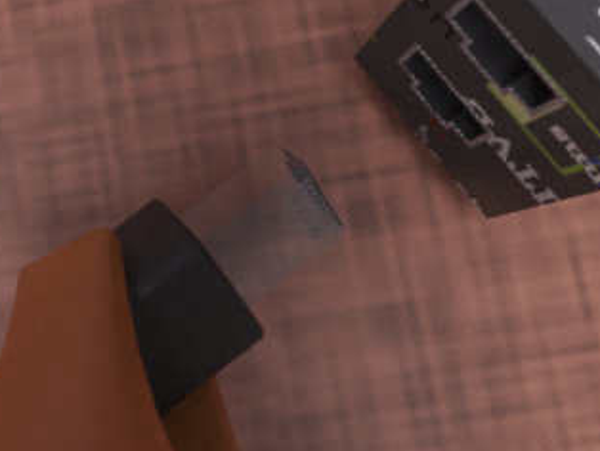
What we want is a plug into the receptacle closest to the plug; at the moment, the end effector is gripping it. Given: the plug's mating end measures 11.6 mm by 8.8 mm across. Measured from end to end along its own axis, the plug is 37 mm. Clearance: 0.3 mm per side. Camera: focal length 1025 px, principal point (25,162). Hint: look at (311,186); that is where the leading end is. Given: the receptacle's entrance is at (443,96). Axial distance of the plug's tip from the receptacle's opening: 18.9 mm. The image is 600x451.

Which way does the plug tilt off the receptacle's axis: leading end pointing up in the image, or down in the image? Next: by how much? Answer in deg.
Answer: Up, 1.2 degrees
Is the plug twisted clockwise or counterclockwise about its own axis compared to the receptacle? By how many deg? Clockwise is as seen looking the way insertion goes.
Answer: Clockwise, 35.6 degrees
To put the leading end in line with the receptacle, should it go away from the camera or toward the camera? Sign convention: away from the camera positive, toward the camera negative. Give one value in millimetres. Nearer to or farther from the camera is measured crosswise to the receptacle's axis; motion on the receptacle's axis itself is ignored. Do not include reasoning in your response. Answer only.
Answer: 0.2
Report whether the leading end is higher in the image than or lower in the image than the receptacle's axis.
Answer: Higher
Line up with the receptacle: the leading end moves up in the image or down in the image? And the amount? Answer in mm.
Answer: Down, 0.7 mm
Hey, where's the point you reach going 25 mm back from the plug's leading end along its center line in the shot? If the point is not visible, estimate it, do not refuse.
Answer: (144,315)
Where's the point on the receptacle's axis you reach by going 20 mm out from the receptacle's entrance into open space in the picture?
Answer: (307,197)
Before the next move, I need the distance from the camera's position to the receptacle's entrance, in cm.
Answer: 13.1 cm
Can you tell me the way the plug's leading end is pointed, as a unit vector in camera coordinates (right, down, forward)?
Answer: [0.79, -0.61, -0.01]
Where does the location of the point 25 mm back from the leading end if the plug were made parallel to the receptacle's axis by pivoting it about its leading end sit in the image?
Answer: (141,312)
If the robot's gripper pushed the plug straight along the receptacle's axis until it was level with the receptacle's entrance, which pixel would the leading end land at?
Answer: (439,91)
